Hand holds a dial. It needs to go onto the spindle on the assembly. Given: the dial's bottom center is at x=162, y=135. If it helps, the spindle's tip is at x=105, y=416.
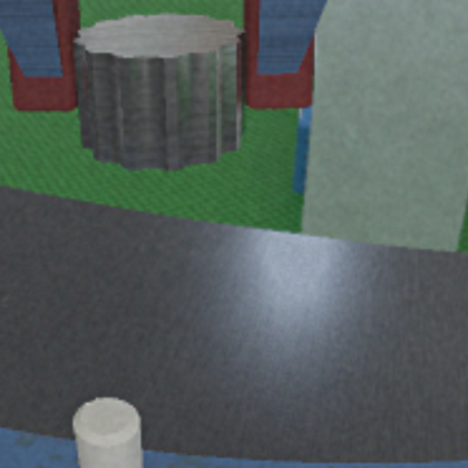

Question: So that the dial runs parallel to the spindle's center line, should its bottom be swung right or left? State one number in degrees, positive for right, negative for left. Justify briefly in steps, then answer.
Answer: Bottom at x=162, y=135
10 mm back along its center line: x=160, y=74
If it were straight, that would be at x=162, y=75
The difference has a component of 1.8 px left
At about 6.64 px/mm, that's 1.8 / 6.64 = 0.3 mm
Its tail end leans asin(0.3 / 10) = 2° that way, so its bottom points right
Answer: -2
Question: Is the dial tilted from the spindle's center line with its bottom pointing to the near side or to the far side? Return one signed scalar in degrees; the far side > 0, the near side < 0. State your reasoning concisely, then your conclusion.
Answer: If it were straight, the dial would be seen about 64° from end-on
It's seen about 67° from end-on
Its tail end leans 67 - 64 = 3° to the far side, so its bottom points to the near side
Answer: -3
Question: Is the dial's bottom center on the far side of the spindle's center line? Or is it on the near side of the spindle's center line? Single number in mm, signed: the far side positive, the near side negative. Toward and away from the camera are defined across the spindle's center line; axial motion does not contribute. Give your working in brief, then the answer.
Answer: Bottom at x=162, y=135, spindle at x=105, y=416
Gap along the axis ≈ 24.1 mm
Pushed straight on, it lands at x=163, y=261
Its miss has a component of 151.7 px to the far side
Scale that way ≈ 4.33 px/mm
Offset = 151.7 / 4.33 = 35.0 mm
Answer: 35.0
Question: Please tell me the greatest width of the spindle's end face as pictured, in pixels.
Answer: 50 px
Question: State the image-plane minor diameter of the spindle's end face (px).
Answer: 36 px
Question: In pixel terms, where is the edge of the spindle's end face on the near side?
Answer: x=105, y=434
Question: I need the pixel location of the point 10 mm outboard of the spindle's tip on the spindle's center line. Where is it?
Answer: x=100, y=363
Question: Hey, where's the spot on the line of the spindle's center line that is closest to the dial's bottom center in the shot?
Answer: x=92, y=273
